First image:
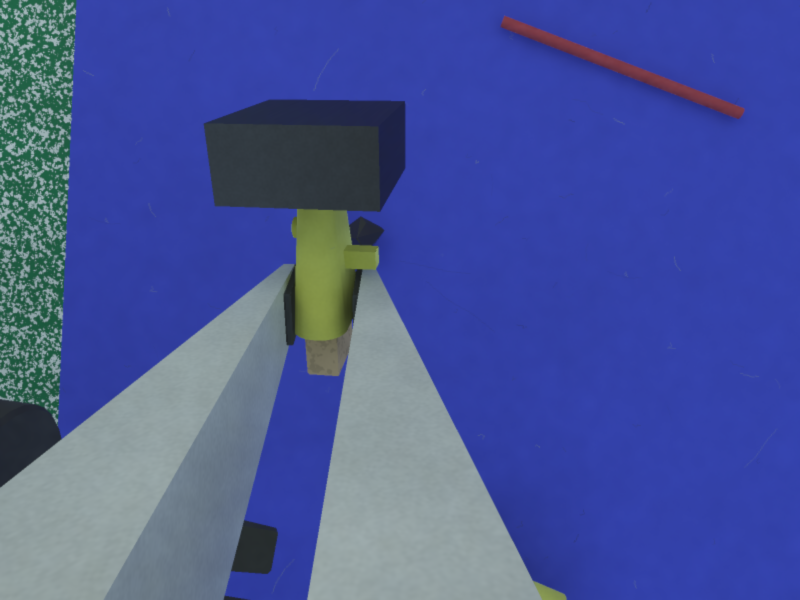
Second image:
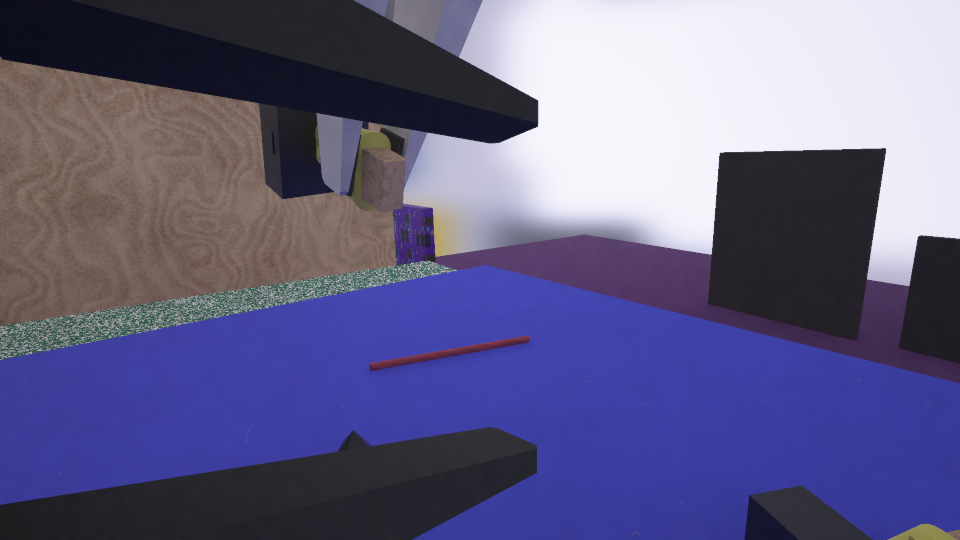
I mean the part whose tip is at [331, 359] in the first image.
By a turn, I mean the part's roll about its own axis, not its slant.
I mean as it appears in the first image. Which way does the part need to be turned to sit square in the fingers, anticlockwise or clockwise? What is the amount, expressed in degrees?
anticlockwise, 8 degrees
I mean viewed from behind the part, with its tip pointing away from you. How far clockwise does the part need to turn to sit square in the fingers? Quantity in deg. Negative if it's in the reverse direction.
-8
